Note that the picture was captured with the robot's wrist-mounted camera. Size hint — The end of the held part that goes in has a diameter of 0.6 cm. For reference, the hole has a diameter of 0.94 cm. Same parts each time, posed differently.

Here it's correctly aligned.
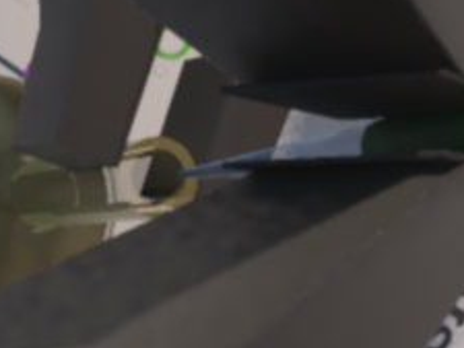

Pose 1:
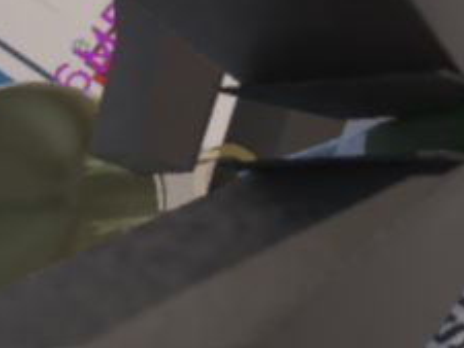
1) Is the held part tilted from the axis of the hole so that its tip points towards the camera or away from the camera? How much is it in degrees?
away, 9 deg

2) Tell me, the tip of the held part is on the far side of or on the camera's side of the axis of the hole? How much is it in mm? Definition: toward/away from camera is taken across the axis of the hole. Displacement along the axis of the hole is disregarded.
camera's side, 4.6 mm
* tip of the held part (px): (239, 177)

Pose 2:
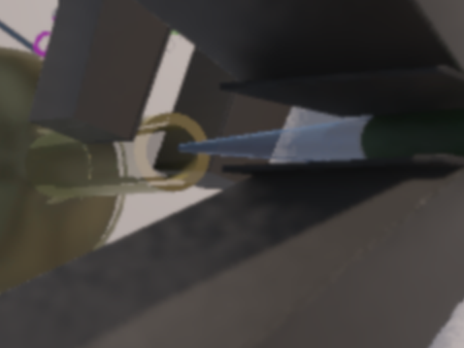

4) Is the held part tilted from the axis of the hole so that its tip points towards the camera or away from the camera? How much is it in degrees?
0 deg

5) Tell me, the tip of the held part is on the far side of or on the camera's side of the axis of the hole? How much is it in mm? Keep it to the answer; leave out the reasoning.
camera's side, 4.5 mm
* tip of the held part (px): (181, 148)

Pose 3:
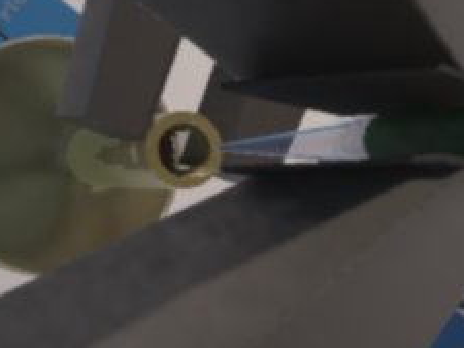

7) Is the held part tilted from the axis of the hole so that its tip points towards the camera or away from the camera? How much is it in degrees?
0 deg

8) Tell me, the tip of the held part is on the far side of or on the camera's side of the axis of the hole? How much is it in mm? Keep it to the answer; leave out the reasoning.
far side, 1.2 mm
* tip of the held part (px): (222, 148)

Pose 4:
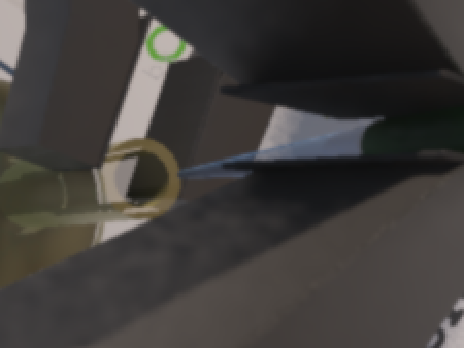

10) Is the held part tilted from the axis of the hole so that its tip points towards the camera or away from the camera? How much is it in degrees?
0 deg

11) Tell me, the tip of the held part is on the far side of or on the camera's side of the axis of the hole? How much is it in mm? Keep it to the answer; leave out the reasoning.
far side, 1.4 mm
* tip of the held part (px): (180, 174)

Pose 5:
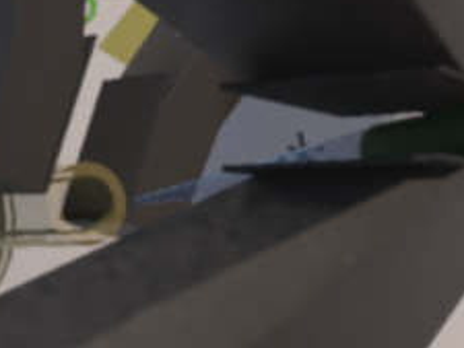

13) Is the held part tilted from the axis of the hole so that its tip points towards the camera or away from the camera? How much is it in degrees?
towards, 1 deg

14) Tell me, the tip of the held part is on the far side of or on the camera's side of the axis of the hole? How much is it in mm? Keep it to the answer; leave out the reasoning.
far side, 0.7 mm
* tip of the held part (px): (136, 201)

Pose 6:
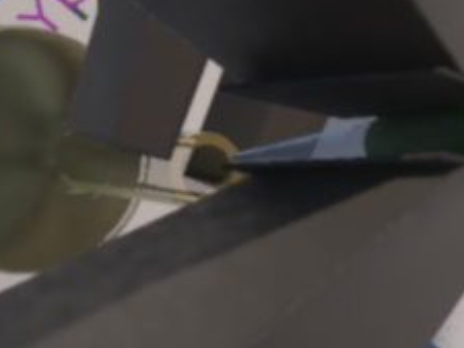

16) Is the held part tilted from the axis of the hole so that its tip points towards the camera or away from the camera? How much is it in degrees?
away, 9 deg

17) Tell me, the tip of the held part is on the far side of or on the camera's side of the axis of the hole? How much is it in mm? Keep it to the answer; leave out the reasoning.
camera's side, 1.1 mm
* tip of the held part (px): (234, 157)
